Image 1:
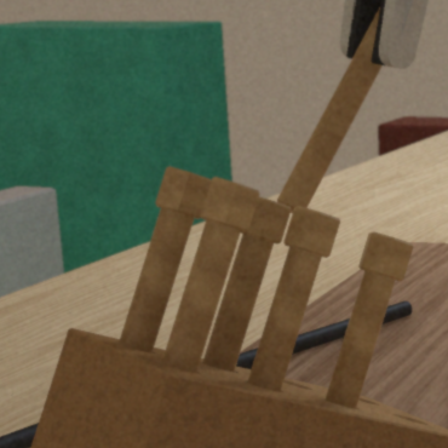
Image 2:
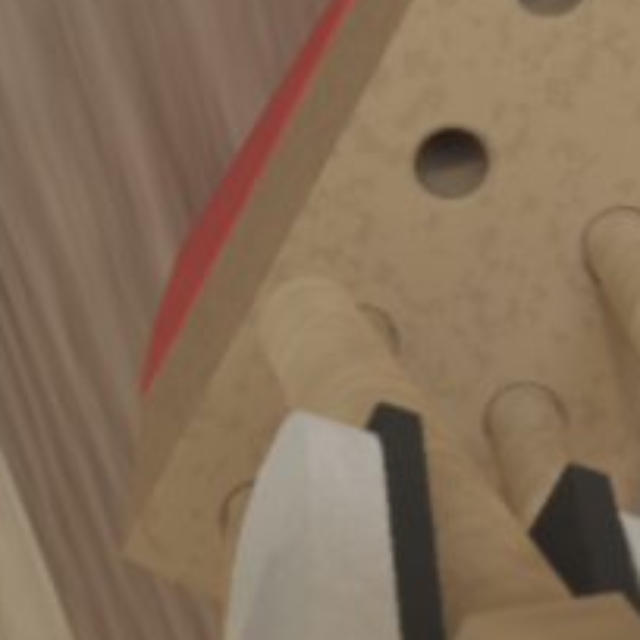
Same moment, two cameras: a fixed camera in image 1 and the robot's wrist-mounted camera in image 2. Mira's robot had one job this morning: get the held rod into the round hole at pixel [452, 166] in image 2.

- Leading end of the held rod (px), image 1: [288, 210]
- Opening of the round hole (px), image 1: [293, 384]
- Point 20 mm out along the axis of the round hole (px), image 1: [318, 302]
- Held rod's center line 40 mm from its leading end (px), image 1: [365, 66]
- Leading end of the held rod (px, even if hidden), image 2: [306, 321]
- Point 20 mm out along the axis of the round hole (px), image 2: [480, 238]
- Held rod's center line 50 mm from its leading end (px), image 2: [482, 622]
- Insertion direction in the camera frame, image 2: [-0.06, -0.15, 0.99]
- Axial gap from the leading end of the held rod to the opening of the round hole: 0.039 m
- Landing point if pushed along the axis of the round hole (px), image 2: [294, 159]
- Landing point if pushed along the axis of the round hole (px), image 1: [240, 365]
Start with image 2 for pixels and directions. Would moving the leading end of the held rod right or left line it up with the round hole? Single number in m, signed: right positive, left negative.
0.015
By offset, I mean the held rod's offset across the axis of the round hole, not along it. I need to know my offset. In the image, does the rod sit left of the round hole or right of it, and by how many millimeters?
Left of it, 15 mm
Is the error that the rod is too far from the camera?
No
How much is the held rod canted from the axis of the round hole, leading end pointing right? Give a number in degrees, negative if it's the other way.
-9
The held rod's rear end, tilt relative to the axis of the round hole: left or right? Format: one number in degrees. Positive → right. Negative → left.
9
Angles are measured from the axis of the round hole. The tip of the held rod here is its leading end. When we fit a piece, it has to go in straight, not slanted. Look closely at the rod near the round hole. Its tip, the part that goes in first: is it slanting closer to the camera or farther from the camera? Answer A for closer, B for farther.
B
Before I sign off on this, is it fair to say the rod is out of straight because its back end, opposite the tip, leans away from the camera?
No
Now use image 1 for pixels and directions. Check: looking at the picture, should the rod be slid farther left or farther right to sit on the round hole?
Farther right
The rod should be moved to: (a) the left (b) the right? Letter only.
b
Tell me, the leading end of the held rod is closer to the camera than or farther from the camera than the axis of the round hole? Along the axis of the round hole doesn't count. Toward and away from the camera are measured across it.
Farther
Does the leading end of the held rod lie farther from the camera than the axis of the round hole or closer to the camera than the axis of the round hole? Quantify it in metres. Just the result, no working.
Farther, 0.008 m
